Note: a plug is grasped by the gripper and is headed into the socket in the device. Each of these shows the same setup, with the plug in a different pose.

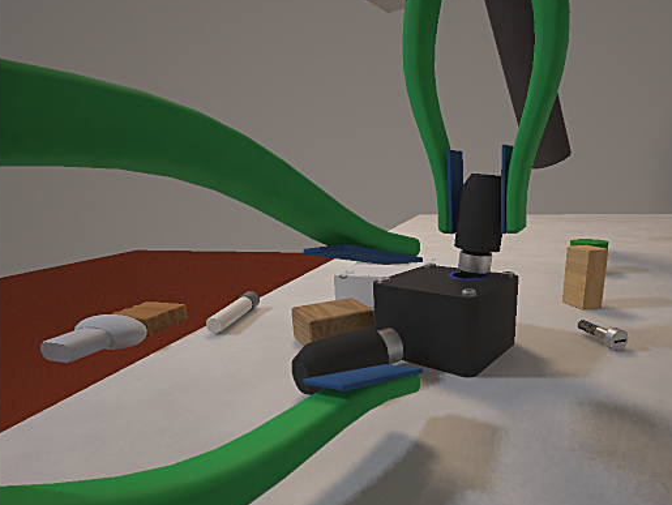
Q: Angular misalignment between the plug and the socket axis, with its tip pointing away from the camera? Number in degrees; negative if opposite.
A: 0
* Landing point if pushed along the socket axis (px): [473, 275]
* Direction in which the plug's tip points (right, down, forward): [-0.08, 0.95, 0.30]

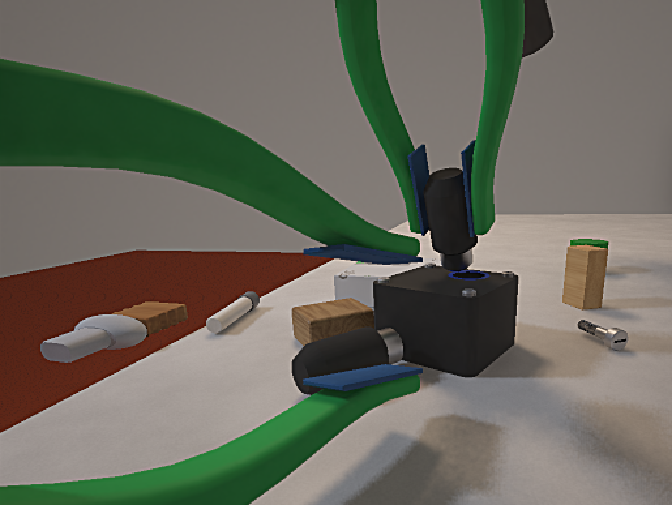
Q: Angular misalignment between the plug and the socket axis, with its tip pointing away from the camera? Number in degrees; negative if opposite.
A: +19
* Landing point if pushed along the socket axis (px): [457, 274]
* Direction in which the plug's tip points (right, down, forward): [0.19, 0.81, 0.56]

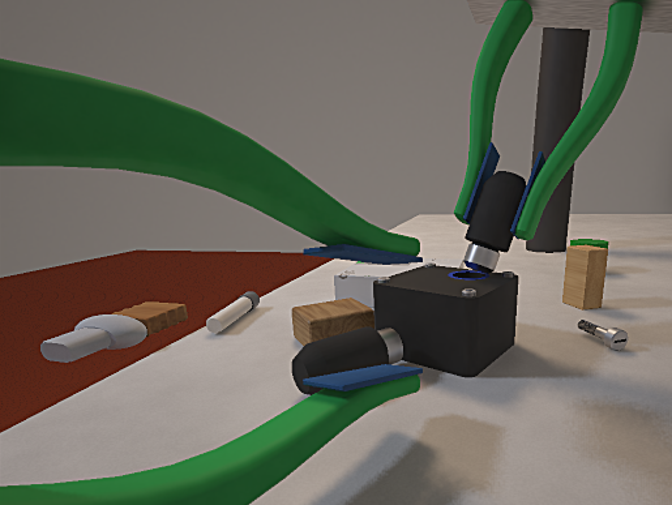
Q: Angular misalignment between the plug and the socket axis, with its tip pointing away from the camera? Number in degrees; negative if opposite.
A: -15
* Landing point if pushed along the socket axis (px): [476, 276]
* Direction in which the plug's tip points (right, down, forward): [-0.33, 0.94, 0.08]

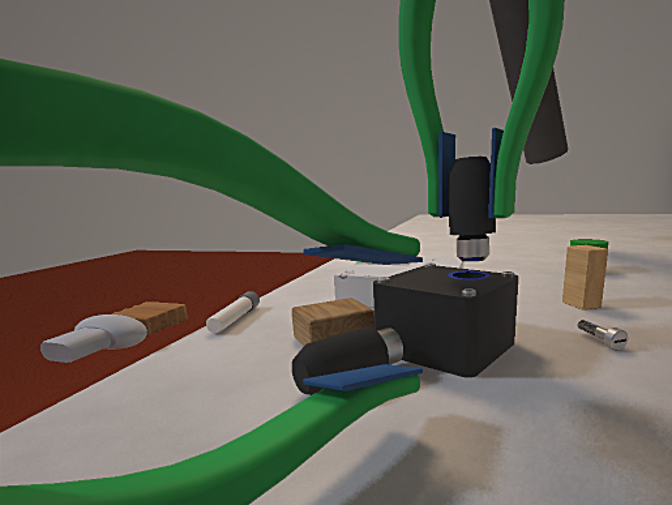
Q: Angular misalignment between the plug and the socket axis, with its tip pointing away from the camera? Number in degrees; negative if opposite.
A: -4
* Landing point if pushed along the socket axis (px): [472, 276]
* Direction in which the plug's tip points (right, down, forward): [0.06, 0.97, 0.22]

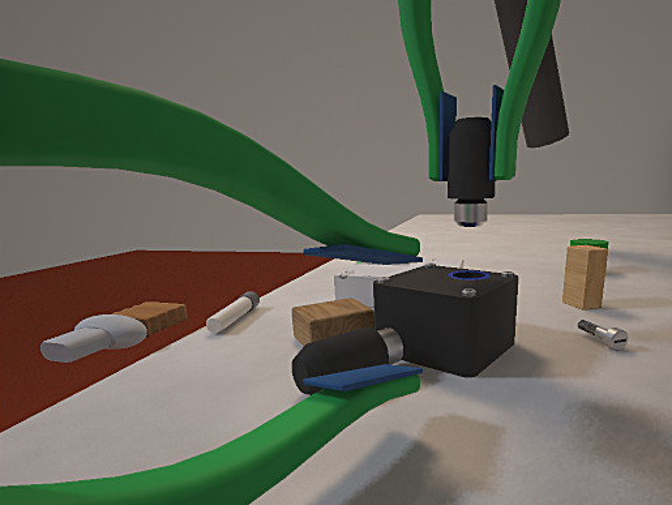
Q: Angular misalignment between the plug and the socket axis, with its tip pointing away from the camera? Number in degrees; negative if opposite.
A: 0
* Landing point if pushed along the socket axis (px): [468, 275]
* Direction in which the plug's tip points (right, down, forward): [0.02, 0.96, 0.28]

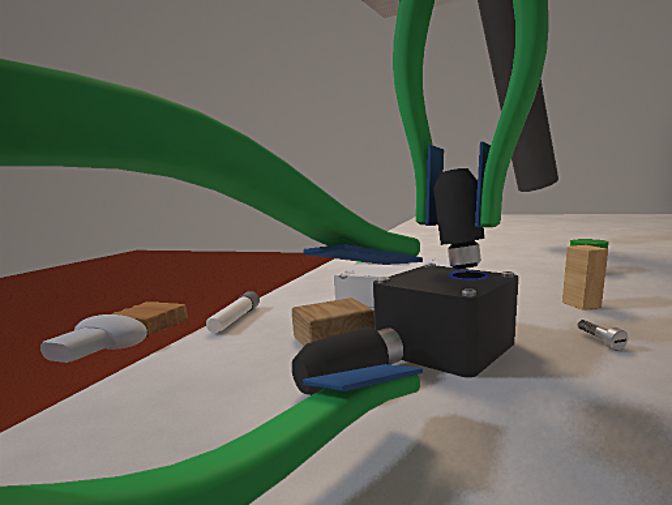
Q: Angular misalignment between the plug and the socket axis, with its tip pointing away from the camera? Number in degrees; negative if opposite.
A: -7
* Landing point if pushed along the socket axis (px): [465, 273]
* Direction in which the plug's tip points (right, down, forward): [0.15, 0.98, 0.14]

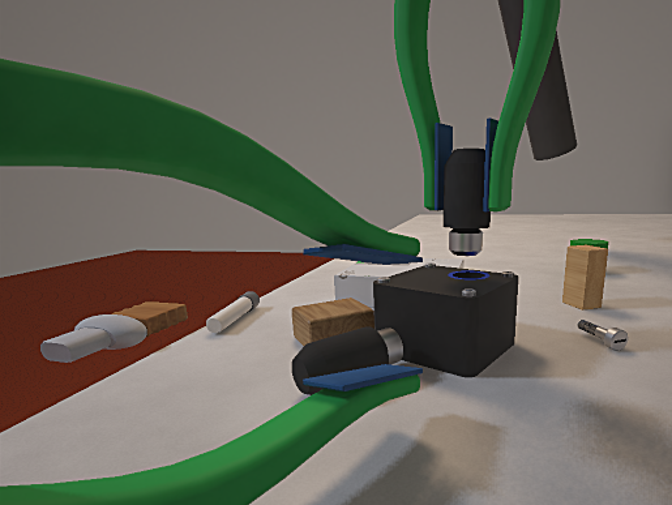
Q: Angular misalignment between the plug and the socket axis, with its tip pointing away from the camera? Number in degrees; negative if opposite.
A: -3
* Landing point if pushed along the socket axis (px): [464, 277]
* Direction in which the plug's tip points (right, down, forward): [0.00, 0.97, 0.24]

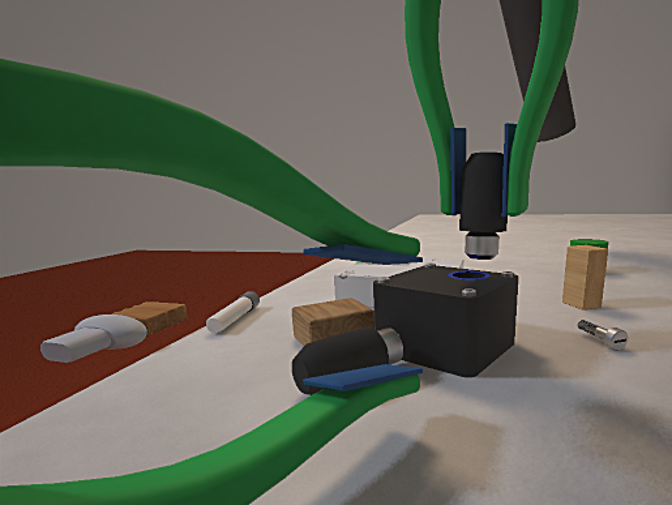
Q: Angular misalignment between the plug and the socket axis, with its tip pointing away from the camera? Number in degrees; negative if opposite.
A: -4
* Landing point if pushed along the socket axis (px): [480, 277]
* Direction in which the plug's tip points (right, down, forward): [-0.01, 0.97, 0.23]
